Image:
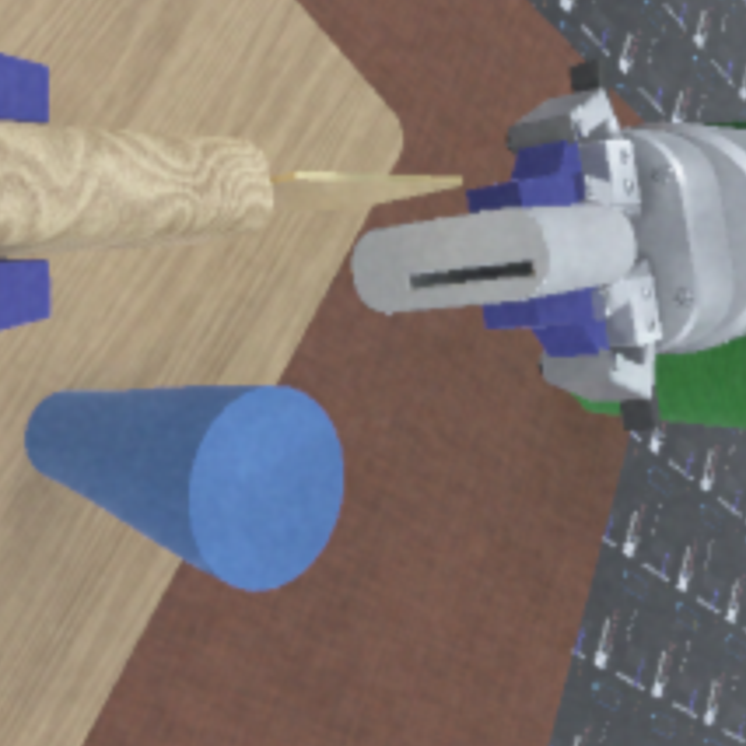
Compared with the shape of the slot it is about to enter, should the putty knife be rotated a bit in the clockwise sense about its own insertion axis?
Yes
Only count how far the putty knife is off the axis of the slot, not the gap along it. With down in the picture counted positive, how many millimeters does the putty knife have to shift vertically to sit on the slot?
18.1 mm
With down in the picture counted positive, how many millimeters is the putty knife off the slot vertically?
-18.1 mm
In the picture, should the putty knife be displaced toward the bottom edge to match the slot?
Yes
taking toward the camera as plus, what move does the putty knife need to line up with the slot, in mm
+7.5 mm
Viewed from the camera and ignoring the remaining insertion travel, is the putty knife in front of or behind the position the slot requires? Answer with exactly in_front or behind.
behind
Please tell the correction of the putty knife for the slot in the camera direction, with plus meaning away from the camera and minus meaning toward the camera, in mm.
-7.5 mm
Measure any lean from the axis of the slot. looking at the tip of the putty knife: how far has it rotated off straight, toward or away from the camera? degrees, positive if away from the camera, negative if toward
+7°
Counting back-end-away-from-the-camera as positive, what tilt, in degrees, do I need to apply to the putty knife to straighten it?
7 degrees
